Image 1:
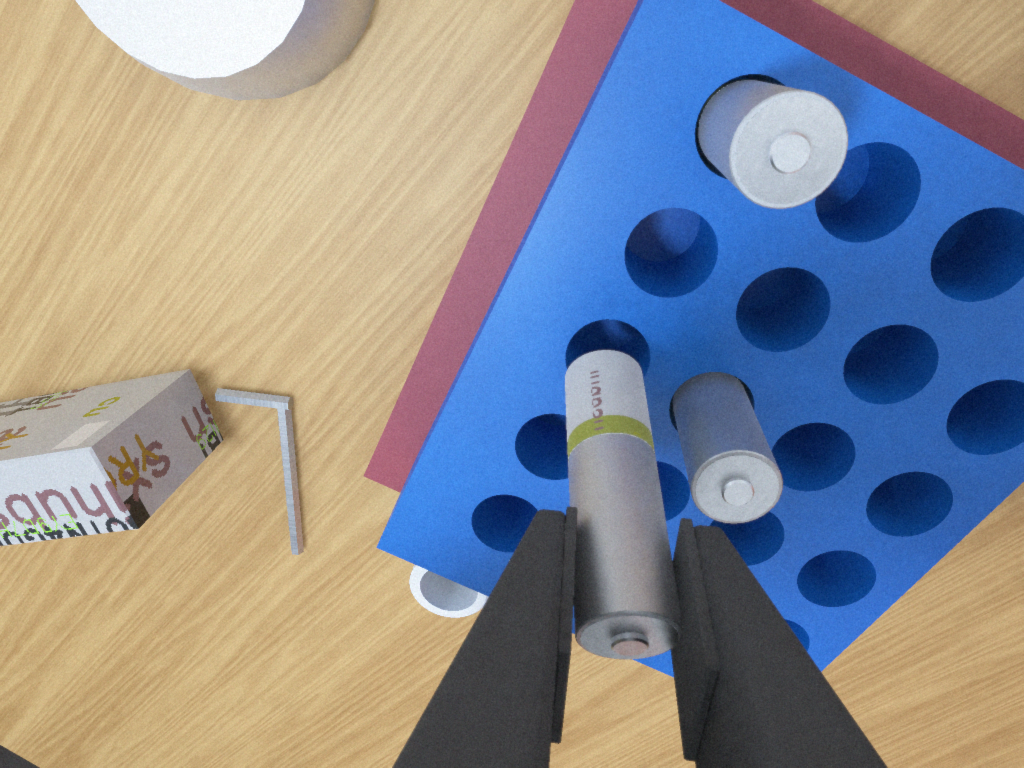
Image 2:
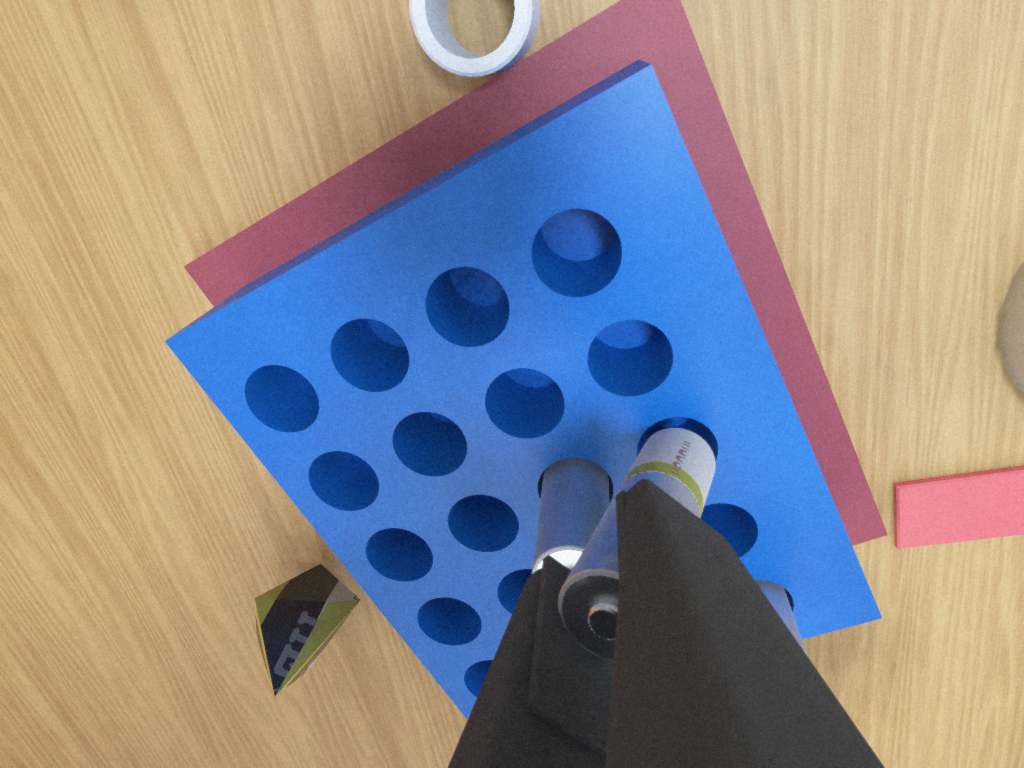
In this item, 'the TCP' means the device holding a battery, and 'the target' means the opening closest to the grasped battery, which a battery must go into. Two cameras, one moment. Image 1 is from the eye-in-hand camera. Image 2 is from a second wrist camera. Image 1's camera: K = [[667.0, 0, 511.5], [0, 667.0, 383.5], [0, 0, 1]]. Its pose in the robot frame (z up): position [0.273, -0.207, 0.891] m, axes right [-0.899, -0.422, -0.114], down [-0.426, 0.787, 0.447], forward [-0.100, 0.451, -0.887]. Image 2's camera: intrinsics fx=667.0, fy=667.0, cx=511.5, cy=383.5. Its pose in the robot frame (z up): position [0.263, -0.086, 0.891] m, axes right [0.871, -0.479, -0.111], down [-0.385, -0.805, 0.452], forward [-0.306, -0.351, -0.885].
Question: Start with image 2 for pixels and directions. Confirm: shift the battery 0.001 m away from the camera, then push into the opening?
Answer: Not yet. Tilt the battery's rear end 15° right and 11° away from the camera, pivoting on its tip. Then make that move, and guide it straight in.
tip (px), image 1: (603, 377)
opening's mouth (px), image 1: (607, 358)
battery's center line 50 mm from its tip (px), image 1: (629, 638)
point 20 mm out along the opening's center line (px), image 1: (609, 408)
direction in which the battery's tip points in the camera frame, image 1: [0.03, -0.70, 0.71]
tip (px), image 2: (677, 461)
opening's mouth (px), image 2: (677, 451)
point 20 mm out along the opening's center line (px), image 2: (689, 512)
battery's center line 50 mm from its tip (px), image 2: (608, 618)
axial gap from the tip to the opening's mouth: 0.006 m
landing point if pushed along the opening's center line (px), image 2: (674, 445)
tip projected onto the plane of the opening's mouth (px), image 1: (603, 364)
